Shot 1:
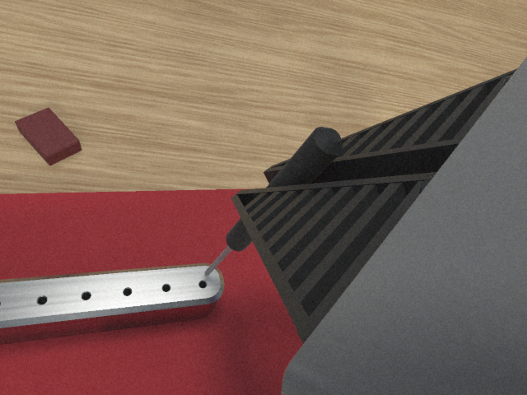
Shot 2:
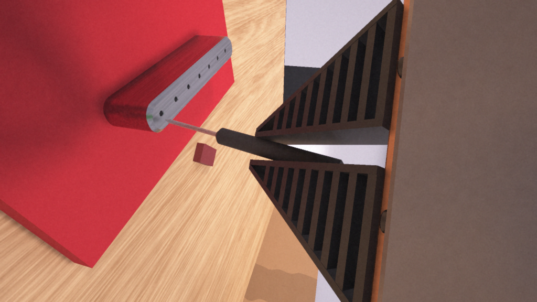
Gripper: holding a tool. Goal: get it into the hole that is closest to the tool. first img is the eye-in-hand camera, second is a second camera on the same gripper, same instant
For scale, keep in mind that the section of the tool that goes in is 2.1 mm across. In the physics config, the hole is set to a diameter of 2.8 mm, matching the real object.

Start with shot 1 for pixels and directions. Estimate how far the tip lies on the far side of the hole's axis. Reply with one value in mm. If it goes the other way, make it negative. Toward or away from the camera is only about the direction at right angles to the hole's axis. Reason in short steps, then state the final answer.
Shot 1: tip at (204, 275), hole at (202, 284)
Shot 2: tip at (165, 119), hole at (161, 113)
Let g be the gap along the axis, d the offset away from shot 1's camera, and s the offset to the right in shot 1
s ≈ -0.4 mm
In shot 1 it looks 3.5 mm out along the axis: 0.32 g + 0.95 d = 3.5
In shot 2 it looks 1.8 mm out along the axis: 0.8 g + 0.16 d - 0.58 s = 1.8
Solving: g = 1.3 mm, d = 3.2 mm
Answer: 3.2
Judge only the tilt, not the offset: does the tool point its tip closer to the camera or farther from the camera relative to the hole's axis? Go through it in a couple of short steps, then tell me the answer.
Tip at (204, 275)
50 mm back along its center line: (255, 220)
If it were straight, that would be at (223, 217)
The difference has a component of 9.1 px farther from the camera
At about 2.94 px/mm, that's 9.1 / 2.94 = 3.1 mm
Its rear end leans asin(3.1 / 50) = 4° that way, so its tip points closer to the camera
Answer: closer
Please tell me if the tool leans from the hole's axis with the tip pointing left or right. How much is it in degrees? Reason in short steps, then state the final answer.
Tip at (204, 275)
50 mm back along its center line: (255, 220)
If it were straight, that would be at (223, 217)
The difference has a component of 31.1 px right
At about 3.38 px/mm, that's 31.1 / 3.38 = 9.2 mm
Its rear end leans asin(9.2 / 50) = 11° that way, so its tip points left
Answer: left, 11°
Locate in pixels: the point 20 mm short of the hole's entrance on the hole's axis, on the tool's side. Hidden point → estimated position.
(208, 266)
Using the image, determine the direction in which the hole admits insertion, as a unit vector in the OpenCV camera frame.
[-0.25, 0.50, 0.83]
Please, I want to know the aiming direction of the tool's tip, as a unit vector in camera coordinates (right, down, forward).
[-0.43, 0.49, 0.76]
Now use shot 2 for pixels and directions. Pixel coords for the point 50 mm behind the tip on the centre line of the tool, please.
(249, 144)
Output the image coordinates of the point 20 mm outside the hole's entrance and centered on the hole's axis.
(197, 118)
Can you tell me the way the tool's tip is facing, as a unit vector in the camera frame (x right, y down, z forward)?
[-0.90, -0.26, 0.36]
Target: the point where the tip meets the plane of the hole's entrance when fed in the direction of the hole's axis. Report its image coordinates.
(162, 119)
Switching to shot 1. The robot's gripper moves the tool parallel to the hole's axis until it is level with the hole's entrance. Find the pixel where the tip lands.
(204, 276)
